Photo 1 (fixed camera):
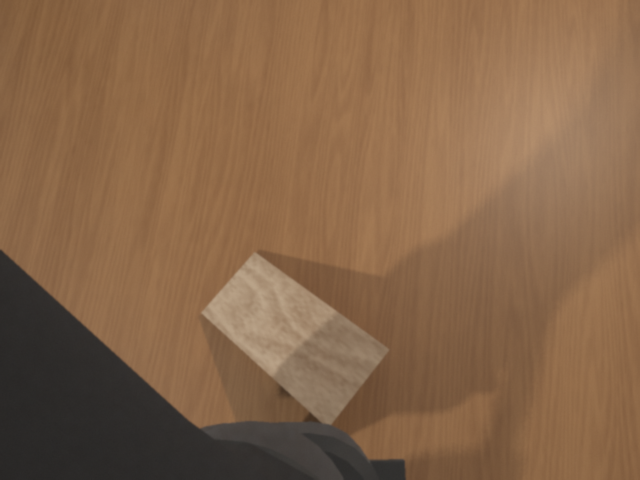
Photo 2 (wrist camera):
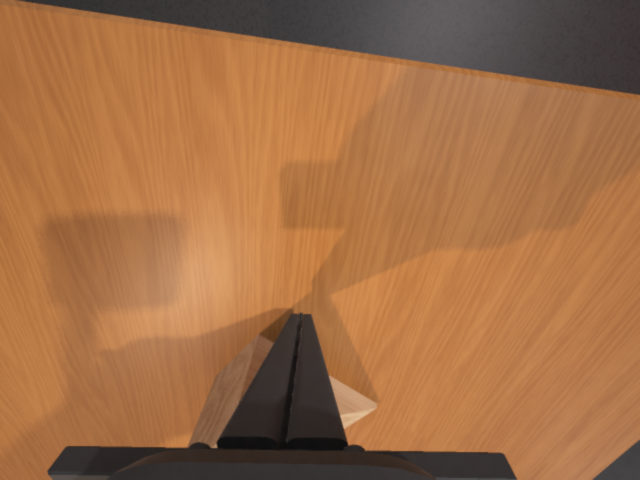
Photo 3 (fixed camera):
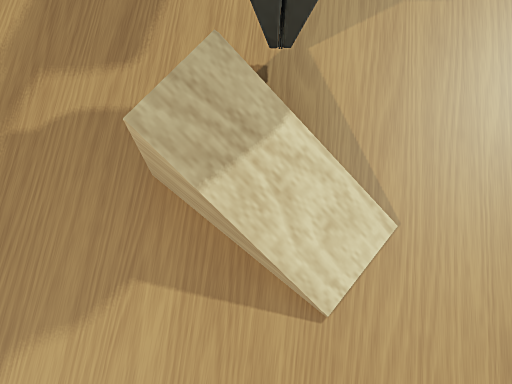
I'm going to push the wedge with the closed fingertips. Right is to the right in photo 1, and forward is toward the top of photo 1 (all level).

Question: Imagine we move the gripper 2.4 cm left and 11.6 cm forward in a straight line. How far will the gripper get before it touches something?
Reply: About 3.4 cm
